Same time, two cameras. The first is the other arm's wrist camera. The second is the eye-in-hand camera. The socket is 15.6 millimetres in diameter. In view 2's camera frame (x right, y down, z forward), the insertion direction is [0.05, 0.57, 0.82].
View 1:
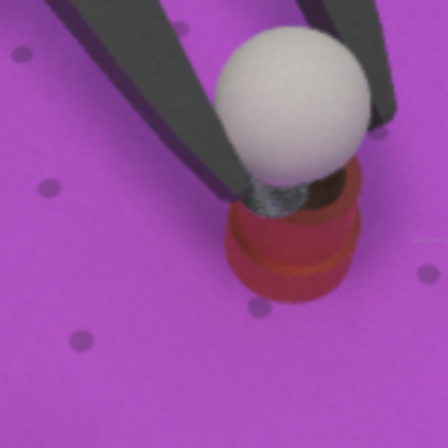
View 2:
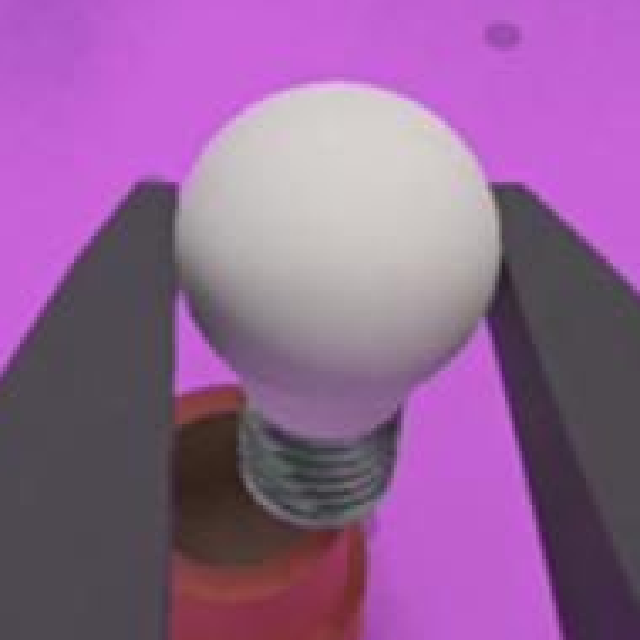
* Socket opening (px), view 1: [303, 174]
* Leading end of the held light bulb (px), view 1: [270, 184]
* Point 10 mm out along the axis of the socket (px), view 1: [310, 143]
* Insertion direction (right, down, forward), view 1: [-0.01, 0.52, 0.85]
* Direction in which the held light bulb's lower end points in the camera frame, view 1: [-0.03, 0.40, 0.91]
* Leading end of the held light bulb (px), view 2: [317, 464]
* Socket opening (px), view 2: [230, 487]
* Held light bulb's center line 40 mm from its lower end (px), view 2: [343, 149]
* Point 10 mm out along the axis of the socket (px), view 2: [226, 435]
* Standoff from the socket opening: 3.4 mm
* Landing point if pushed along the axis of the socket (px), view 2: [317, 481]
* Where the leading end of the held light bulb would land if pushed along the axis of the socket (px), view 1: [269, 194]

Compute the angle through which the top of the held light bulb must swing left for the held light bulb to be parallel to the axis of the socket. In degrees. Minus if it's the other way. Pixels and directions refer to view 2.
+2.8

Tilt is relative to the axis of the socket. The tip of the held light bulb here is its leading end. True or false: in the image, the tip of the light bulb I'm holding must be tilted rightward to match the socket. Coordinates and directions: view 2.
True

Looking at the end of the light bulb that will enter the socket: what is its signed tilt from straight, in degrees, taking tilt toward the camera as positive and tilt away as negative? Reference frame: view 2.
7.0°

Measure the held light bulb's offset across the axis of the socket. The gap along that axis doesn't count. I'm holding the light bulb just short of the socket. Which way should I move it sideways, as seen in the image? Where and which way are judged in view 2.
Left.

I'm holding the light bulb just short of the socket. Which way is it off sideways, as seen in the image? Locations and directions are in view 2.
Right.
